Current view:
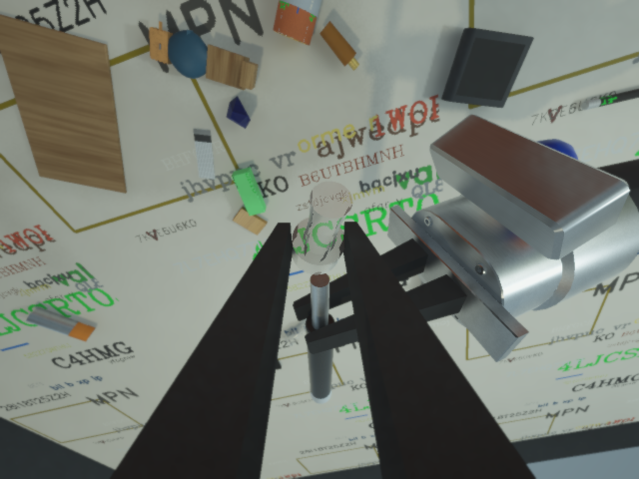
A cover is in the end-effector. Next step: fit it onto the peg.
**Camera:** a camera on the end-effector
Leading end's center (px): (315, 251)
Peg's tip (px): (319, 279)
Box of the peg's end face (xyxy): [309, 271, 329, 287]
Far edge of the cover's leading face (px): (316, 229)
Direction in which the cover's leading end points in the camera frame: [-0.12, 0.40, 0.91]
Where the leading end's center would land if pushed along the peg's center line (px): (316, 277)
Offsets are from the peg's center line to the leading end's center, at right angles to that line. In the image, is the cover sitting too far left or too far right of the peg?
Left
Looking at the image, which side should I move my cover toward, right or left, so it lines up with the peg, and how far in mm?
Right, 1 mm
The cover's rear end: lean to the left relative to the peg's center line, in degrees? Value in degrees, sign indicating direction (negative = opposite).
-7.1
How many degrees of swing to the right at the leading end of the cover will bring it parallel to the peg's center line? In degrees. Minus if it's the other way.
7.1
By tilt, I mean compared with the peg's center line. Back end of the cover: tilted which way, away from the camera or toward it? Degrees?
Toward the camera, 23.6°
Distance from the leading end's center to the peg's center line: 2 mm
